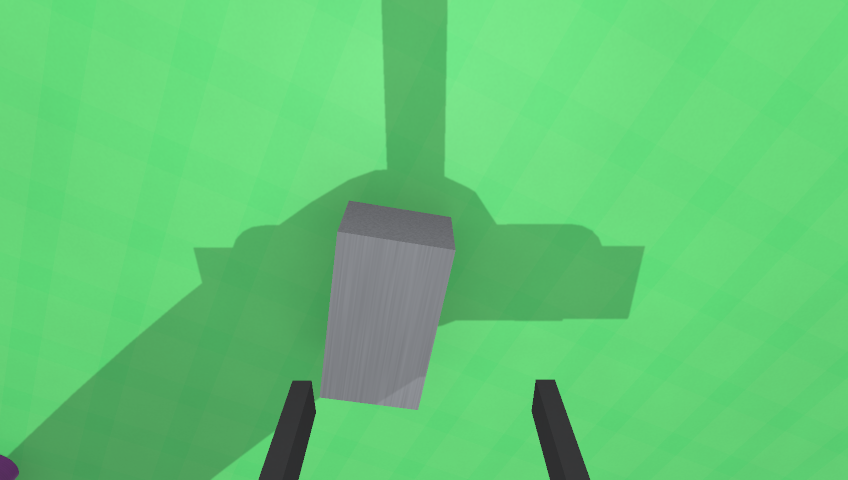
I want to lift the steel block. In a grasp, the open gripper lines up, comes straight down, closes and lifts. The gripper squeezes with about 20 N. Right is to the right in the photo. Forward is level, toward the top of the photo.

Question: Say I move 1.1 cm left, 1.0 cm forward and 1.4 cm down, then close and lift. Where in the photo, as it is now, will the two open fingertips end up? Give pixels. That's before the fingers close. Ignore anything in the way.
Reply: (279, 326) and (483, 325)

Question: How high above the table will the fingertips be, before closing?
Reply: 2.0 cm

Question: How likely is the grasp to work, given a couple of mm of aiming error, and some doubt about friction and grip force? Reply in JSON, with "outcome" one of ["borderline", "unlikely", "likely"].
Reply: {"outcome": "borderline"}

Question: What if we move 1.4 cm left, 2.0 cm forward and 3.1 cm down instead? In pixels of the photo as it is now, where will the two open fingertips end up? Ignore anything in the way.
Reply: (280, 265) and (469, 265)

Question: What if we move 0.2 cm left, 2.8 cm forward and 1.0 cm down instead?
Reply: (302, 274) and (526, 273)

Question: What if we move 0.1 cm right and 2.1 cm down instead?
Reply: (333, 339) and (521, 338)

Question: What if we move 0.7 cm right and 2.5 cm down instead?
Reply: (355, 332) and (538, 331)

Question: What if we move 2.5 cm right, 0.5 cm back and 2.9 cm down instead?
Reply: (415, 336) and (591, 335)

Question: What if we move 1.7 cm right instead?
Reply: (381, 393) and (598, 391)
